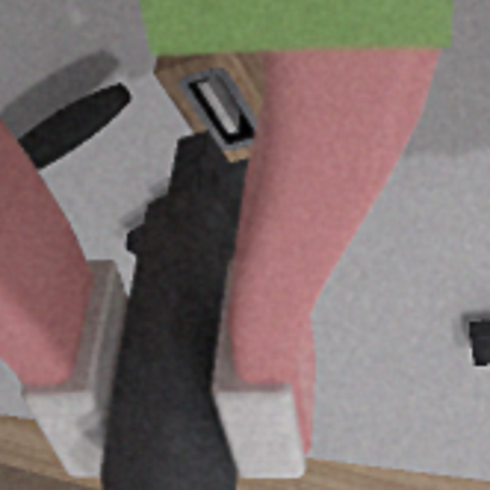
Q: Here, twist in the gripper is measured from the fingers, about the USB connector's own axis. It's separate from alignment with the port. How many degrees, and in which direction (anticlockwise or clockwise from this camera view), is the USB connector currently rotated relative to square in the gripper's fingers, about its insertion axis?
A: 18.1°, anticlockwise
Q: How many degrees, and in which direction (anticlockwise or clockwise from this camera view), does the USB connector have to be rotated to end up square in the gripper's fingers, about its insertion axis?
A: 18.1°, clockwise
